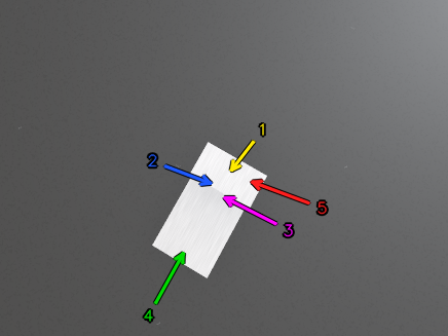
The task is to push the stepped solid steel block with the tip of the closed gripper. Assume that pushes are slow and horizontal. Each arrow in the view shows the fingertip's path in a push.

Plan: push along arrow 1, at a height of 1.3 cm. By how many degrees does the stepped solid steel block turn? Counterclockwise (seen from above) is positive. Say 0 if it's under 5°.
0
